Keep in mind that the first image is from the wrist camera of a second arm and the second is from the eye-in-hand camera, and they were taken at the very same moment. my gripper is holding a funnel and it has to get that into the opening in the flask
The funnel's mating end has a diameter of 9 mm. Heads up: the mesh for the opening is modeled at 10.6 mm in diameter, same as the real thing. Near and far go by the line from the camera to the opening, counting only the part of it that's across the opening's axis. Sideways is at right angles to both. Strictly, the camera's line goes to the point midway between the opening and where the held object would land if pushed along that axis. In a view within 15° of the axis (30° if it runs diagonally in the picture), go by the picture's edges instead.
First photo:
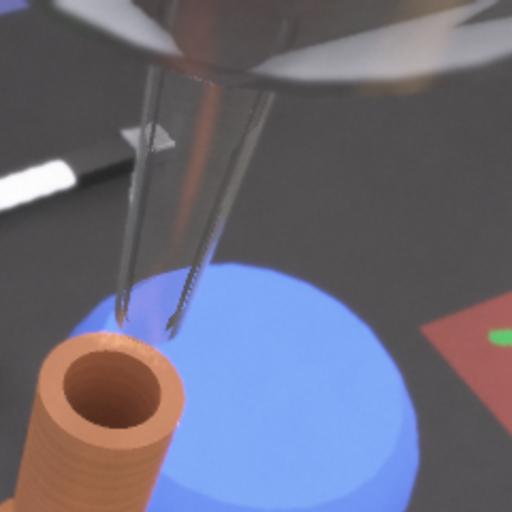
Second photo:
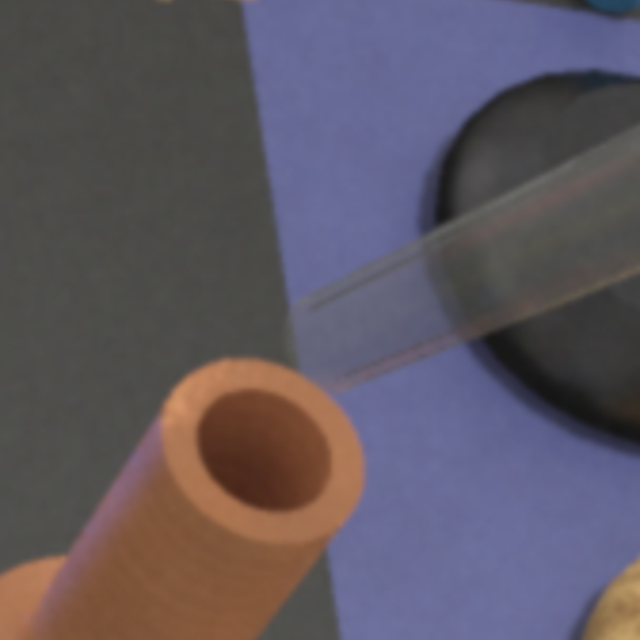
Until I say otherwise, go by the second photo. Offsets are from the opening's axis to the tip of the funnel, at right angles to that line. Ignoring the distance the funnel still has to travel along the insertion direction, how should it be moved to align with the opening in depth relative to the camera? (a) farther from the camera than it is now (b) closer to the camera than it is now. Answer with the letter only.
b
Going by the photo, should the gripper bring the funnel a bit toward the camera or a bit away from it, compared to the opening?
A bit toward the camera, 2 mm.
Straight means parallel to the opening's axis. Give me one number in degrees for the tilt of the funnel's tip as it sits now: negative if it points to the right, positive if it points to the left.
+20°
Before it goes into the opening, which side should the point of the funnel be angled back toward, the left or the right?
It should be angled back toward the right.
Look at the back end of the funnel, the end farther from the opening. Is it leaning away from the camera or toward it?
Toward it
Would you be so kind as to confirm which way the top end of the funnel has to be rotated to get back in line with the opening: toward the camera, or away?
Away
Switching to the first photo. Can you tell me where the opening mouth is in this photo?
[112, 388]
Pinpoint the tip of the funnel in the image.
[150, 311]
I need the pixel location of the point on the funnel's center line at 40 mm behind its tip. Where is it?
[210, 83]
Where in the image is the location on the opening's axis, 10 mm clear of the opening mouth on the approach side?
[130, 326]
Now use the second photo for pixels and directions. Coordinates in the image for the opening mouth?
[264, 450]
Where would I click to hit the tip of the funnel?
[324, 343]
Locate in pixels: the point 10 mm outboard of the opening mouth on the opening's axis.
[315, 378]
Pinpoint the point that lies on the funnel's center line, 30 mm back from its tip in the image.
[602, 216]
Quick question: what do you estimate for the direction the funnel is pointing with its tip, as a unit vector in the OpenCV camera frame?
[-0.69, 0.29, 0.66]
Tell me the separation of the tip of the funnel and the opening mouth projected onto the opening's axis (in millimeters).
12 mm
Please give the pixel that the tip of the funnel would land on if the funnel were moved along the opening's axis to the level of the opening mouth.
[265, 428]
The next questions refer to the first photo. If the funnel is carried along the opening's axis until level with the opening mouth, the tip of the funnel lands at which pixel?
[128, 385]
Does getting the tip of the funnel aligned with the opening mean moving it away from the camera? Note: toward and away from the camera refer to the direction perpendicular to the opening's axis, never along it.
no
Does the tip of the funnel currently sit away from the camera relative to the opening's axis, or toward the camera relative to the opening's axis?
away
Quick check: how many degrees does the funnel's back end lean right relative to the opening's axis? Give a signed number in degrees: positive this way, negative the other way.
-1
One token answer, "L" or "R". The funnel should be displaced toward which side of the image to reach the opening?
L
